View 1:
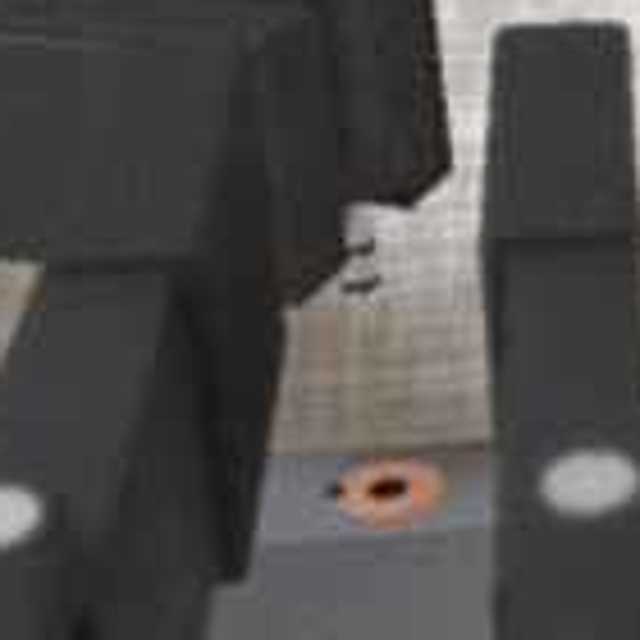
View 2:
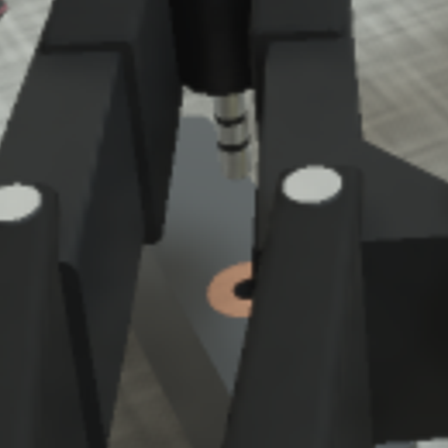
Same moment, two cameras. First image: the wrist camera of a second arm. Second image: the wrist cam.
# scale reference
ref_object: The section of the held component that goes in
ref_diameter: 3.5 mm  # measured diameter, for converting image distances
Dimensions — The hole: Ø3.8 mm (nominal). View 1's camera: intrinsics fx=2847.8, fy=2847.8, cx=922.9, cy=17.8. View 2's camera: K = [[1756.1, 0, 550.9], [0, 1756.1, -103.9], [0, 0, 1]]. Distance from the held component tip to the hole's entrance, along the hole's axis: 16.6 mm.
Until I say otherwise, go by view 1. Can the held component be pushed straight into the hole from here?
Yes. It's lined up and straight, so guide it straight in.
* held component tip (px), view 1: (366, 326)
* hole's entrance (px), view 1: (388, 489)
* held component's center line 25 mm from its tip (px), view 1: (331, 65)
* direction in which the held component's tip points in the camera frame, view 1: [0.05, 0.93, 0.37]
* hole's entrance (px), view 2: (249, 289)
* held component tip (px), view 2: (237, 173)
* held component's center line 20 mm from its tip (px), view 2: (220, 22)
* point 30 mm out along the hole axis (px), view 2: (226, 74)
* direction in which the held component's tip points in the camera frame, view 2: [0.00, 0.88, 0.48]
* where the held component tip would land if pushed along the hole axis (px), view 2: (249, 289)
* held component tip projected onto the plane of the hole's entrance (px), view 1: (388, 489)
